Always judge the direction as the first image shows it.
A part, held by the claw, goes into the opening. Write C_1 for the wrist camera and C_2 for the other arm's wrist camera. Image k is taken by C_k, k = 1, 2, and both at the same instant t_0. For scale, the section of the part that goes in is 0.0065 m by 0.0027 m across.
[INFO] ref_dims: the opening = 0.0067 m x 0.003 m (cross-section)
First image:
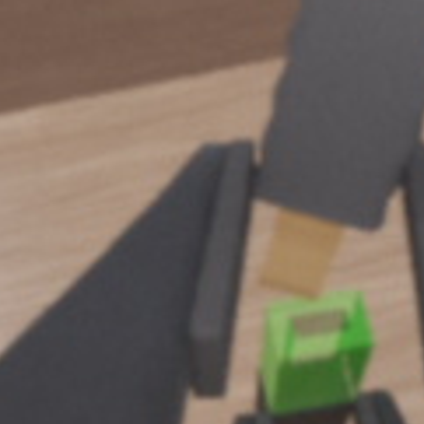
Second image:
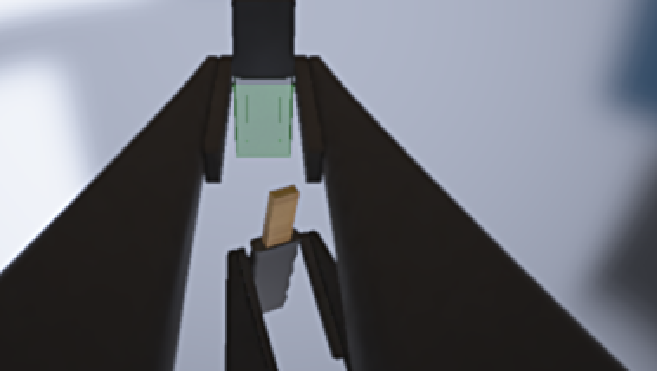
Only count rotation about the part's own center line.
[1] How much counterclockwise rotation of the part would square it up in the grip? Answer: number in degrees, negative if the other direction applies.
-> 12
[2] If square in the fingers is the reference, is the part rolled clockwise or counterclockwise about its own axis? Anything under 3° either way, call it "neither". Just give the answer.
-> clockwise
